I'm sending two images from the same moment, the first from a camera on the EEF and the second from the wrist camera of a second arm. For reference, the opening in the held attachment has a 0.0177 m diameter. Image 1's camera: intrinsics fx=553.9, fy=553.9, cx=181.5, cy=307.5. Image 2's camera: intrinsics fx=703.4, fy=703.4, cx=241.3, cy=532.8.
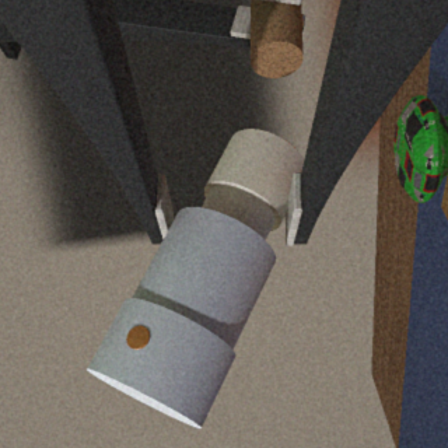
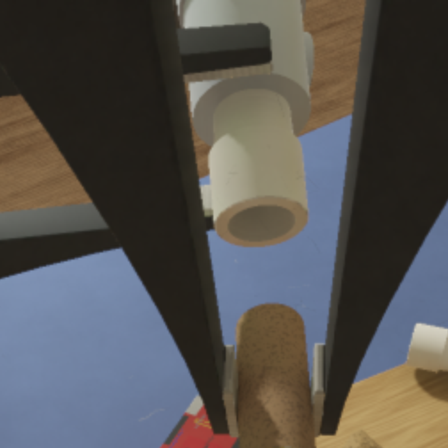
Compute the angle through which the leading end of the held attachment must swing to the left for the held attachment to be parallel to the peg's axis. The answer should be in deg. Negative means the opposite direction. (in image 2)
+2
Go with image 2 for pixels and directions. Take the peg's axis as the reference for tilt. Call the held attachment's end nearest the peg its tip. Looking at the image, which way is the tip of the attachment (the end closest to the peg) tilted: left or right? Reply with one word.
right
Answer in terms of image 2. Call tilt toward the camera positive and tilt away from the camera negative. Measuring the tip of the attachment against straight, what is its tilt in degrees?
-24°
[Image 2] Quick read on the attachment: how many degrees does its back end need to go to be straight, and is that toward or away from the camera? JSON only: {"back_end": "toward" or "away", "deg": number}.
{"back_end": "away", "deg": 24}
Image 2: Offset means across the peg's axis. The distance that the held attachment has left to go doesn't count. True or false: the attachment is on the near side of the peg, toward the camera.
True
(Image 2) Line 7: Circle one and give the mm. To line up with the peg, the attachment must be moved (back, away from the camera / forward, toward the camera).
Back, away from the camera, 2.9 mm
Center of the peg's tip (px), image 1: (276, 60)
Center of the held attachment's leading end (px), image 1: (268, 156)
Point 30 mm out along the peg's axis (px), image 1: (277, 144)
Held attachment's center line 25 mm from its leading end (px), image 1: (232, 226)
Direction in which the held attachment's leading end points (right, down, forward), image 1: [0.45, -0.86, 0.23]
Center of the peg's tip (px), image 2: (270, 329)
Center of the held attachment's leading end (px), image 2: (261, 224)
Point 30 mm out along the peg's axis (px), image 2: (264, 245)
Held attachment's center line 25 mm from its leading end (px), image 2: (253, 133)
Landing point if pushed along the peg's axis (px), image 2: (267, 320)
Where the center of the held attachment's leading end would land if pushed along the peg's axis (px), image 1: (267, 60)
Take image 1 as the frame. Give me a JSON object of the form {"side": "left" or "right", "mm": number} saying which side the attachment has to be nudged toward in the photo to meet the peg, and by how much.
{"side": "right", "mm": 2.9}
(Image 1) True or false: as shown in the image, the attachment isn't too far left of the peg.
False
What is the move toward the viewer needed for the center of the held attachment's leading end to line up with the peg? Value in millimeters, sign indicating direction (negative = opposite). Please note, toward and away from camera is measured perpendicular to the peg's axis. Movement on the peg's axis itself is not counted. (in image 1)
-0.7
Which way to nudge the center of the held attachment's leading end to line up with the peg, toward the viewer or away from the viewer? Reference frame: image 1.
Away
